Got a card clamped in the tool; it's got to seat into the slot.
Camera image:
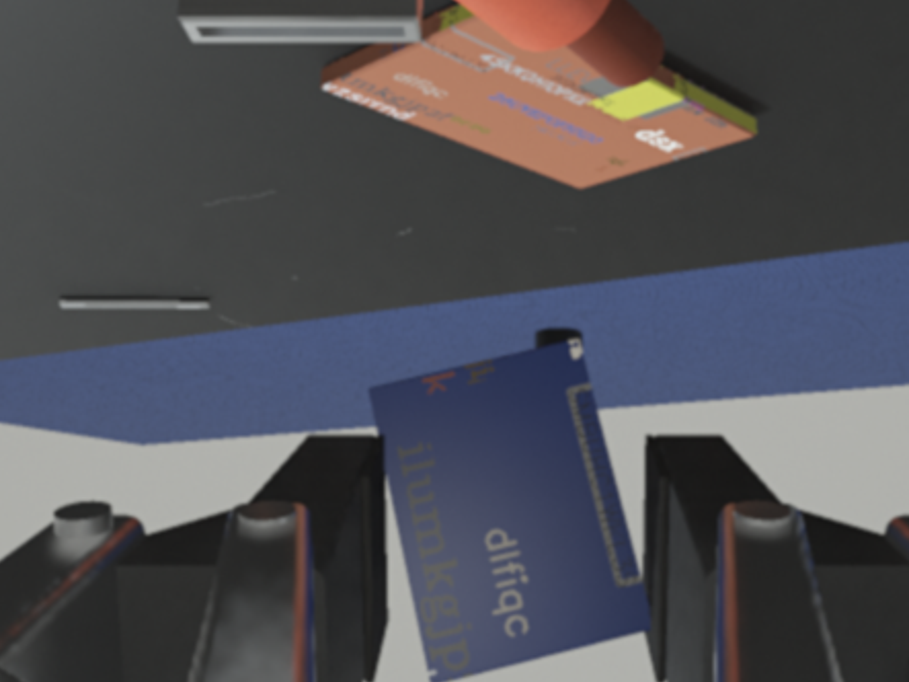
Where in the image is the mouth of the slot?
(301, 32)

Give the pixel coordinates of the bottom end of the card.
(474, 364)

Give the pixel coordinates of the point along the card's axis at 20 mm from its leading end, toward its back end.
(516, 542)

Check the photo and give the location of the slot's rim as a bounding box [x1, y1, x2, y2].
[195, 26, 405, 37]

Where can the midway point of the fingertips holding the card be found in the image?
(515, 529)

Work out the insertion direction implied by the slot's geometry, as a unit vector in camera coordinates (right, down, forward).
[0.00, -0.96, 0.26]

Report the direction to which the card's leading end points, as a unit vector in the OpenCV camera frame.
[-0.24, -0.94, 0.26]

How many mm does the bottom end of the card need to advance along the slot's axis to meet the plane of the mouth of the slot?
40 mm

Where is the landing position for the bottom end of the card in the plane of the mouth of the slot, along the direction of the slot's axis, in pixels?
(477, 40)

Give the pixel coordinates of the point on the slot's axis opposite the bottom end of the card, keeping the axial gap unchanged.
(284, 360)

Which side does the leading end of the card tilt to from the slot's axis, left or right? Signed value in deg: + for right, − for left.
-14

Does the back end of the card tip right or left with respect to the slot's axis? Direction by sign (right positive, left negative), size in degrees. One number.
14

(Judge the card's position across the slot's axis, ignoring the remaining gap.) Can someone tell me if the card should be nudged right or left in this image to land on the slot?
It should be nudged left.

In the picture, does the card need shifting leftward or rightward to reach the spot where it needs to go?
It needs shifting leftward.
